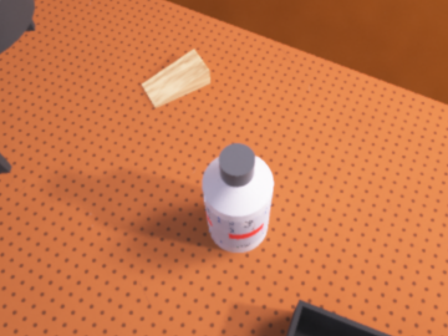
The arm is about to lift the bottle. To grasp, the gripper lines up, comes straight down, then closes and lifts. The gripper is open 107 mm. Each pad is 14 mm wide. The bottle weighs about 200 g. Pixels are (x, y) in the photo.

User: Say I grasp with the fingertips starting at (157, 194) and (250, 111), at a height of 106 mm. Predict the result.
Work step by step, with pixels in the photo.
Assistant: Way in: clear.
Between the pads: nothing. They close 10 mm to the side of it.
Answer: The fingers miss it, and close on air.
